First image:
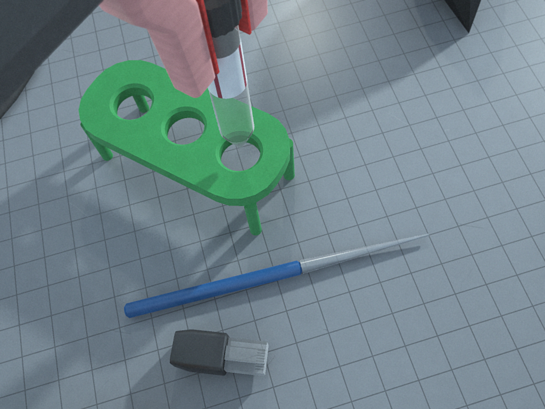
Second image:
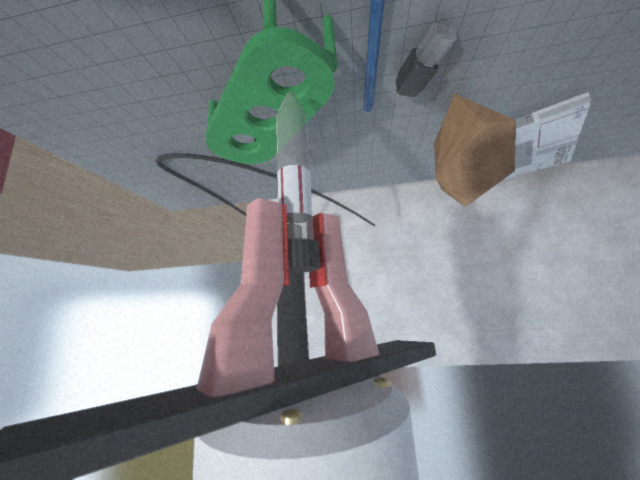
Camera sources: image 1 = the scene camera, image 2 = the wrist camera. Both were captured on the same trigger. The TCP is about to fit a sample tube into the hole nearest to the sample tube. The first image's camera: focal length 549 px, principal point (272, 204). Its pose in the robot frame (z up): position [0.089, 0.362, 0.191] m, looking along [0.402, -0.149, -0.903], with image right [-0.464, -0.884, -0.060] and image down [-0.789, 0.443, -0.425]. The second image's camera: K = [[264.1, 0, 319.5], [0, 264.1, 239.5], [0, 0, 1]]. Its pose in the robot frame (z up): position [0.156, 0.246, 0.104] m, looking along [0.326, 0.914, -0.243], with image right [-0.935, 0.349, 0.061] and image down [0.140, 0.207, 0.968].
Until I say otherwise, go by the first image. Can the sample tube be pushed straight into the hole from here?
Yes. It's lined up and straight, so push it straight in.
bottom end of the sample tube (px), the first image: (240, 144)
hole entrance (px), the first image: (239, 151)
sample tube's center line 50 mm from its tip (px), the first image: (221, 54)
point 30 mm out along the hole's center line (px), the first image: (229, 105)
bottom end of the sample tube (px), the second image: (290, 94)
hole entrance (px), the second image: (288, 84)
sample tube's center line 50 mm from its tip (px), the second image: (295, 203)
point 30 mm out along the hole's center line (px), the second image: (290, 144)
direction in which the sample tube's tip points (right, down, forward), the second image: [-0.06, -0.97, 0.25]
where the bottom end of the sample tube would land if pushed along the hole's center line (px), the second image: (290, 82)
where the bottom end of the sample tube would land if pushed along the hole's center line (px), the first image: (242, 152)
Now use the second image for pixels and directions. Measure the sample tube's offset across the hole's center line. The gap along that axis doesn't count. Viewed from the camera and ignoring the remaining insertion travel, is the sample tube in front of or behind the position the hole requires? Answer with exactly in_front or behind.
in_front
